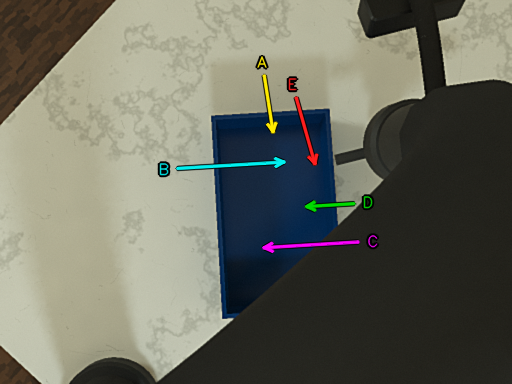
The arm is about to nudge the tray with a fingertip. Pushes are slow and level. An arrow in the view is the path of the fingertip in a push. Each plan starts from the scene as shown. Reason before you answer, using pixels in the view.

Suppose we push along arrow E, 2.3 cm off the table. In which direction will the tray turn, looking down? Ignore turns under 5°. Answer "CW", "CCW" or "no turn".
Center of mass: (275, 213)
Path: (296, 97) to (314, 163)
Looking along the push, its line passes 4.7 cm left of the center of mass.
Pushing on the left turns it clockwise.
Answer: CW

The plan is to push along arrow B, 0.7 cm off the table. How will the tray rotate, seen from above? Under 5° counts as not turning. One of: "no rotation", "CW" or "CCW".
Center of mass: (275, 213)
Path: (177, 168) to (283, 162)
Looking along the push, its line passes 4.9 cm left of the center of mass.
Pushing on the left turns it clockwise.
Answer: CW
